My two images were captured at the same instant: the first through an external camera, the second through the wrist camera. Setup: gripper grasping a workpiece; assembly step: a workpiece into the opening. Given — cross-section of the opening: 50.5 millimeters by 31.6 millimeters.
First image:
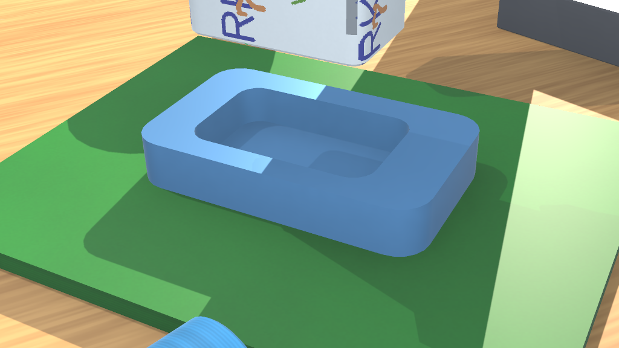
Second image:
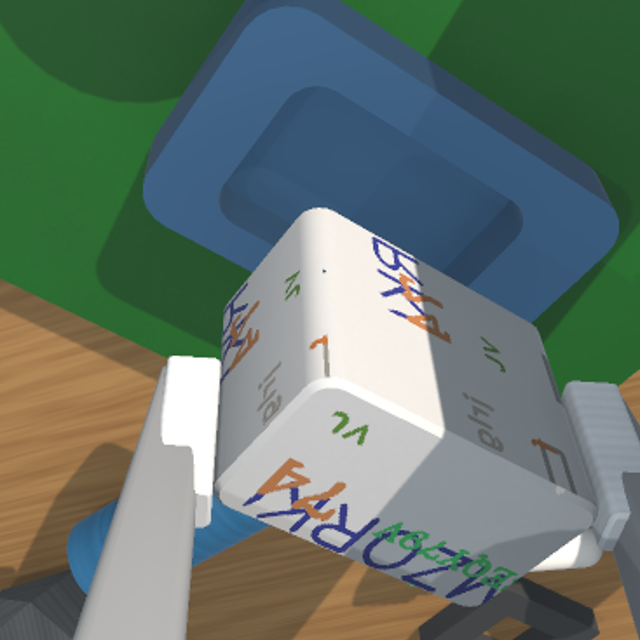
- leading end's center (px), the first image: [297, 30]
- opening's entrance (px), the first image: [301, 128]
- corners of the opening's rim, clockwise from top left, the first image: [184, 134], [249, 84], [416, 122], [365, 182]
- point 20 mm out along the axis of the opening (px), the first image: [299, 57]
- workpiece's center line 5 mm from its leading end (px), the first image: [297, 10]
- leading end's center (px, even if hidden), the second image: [382, 322]
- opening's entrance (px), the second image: [371, 213]
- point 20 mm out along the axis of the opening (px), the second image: [381, 280]
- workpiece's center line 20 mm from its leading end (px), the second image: [394, 414]
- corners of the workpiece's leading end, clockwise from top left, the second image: [313, 203], [540, 331], [438, 422], [222, 314]
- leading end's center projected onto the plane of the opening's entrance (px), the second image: [368, 223]
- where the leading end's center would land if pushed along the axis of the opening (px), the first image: [300, 133]
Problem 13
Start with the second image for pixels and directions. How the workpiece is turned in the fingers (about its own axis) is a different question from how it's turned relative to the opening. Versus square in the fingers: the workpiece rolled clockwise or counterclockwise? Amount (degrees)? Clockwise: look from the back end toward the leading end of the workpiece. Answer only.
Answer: 29° clockwise
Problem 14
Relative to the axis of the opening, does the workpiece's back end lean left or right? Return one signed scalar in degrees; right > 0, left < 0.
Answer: 0
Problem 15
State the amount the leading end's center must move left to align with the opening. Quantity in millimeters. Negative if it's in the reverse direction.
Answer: -1
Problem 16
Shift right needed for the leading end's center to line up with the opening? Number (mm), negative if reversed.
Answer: 1
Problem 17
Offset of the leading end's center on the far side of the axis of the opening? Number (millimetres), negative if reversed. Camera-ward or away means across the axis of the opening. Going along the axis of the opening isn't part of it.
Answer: 2
